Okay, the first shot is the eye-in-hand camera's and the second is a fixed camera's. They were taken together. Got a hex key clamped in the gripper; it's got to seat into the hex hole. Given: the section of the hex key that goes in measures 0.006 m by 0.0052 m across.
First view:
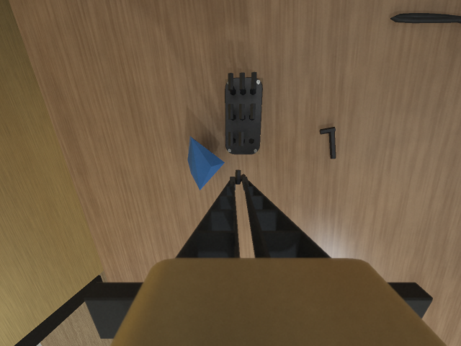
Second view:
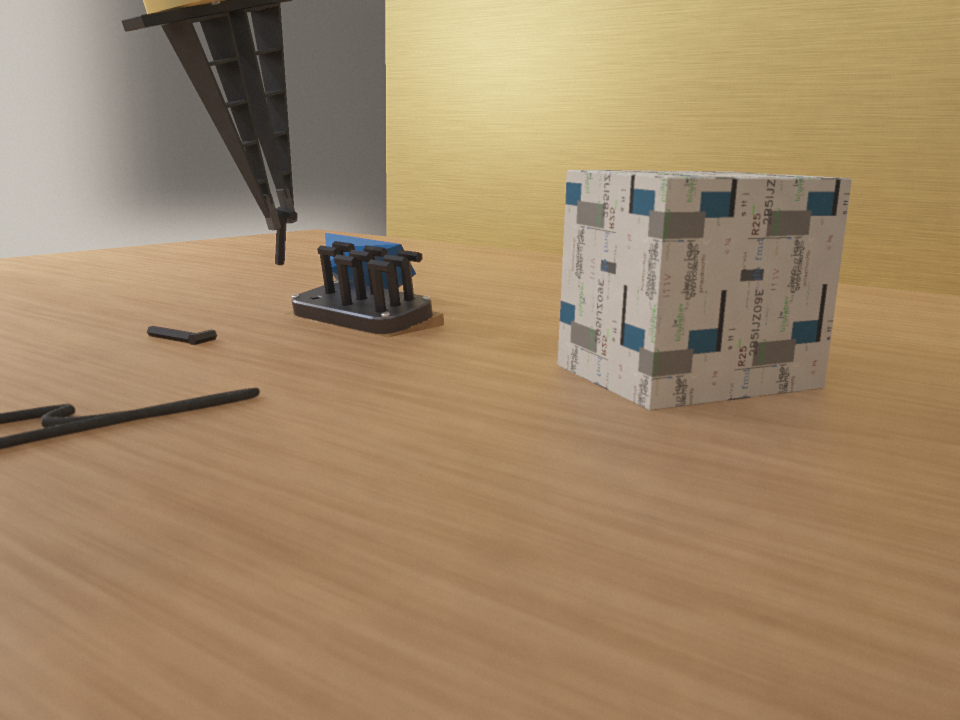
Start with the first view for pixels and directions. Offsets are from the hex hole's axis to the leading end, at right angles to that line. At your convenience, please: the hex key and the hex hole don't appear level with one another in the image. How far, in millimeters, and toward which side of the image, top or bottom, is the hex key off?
Toward the bottom, 42.0 mm

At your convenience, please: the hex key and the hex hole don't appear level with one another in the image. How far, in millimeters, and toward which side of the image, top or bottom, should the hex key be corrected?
Toward the top, 42.0 mm

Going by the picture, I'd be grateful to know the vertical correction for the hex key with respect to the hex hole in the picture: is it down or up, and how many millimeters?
Up, 42.0 mm

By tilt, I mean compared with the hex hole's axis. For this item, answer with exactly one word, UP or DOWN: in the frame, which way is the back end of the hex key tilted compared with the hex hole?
UP

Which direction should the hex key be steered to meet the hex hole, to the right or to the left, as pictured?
It should be steered to the right.

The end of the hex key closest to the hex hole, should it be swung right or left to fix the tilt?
It should be swung left.

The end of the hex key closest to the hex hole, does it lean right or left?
It leans right.

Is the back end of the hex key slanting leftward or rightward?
It slants leftward.
